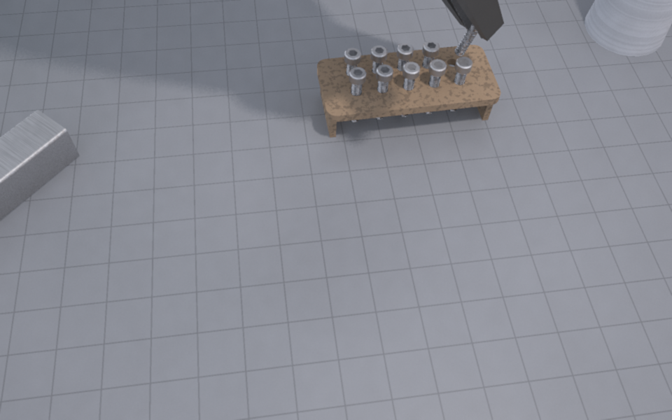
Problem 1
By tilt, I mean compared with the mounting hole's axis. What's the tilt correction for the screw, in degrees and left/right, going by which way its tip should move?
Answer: 11.8° right
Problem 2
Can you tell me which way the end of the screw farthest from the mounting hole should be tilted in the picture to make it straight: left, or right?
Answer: Left
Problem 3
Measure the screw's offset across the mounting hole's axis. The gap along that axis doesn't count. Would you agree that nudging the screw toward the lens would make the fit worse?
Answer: No
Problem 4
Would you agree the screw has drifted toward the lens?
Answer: No
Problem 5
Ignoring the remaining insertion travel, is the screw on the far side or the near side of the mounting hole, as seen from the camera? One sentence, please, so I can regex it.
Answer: It is on the far side.
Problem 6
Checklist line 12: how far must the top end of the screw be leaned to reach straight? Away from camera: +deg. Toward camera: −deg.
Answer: 10.9°
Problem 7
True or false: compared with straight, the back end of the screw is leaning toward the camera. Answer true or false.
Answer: true
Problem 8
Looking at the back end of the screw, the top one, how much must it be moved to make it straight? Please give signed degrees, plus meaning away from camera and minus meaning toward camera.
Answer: +10.9°
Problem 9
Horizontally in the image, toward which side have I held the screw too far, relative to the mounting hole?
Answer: The right.
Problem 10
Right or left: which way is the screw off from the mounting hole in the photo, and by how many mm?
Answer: Right, 2.0 mm
